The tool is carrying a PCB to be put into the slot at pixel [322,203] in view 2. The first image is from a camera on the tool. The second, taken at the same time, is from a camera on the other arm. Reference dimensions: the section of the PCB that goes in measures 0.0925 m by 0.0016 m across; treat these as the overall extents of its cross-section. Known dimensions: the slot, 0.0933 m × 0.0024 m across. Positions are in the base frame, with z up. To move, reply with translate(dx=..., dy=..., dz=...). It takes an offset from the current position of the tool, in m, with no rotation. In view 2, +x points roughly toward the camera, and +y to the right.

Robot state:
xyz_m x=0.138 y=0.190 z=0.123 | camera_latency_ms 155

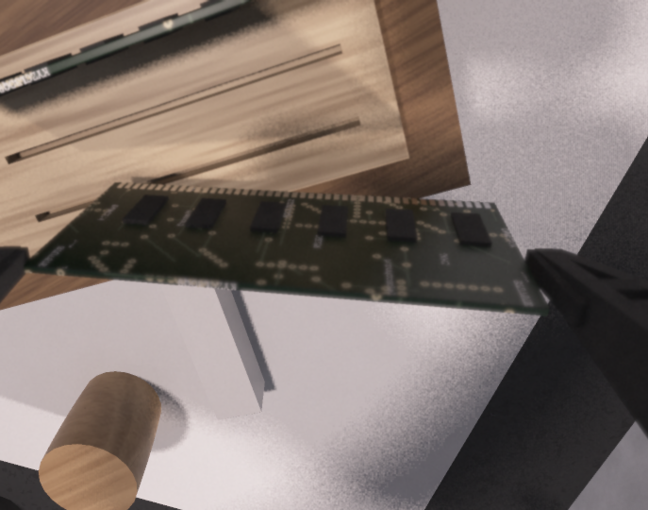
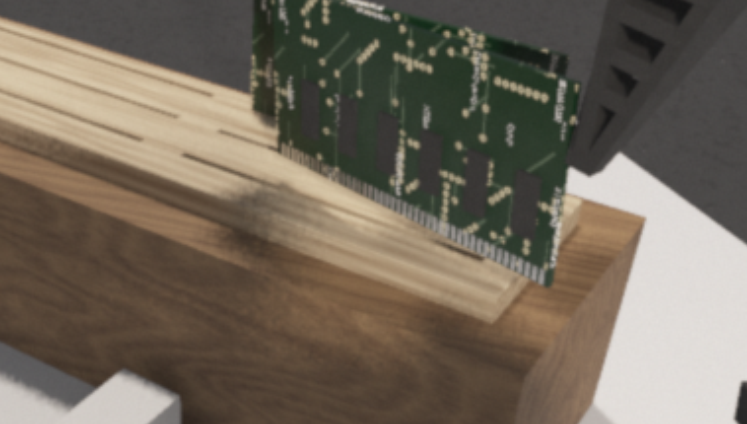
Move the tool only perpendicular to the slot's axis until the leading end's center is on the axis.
translate(dx=-0.023, dy=-0.017, dz=0.000)
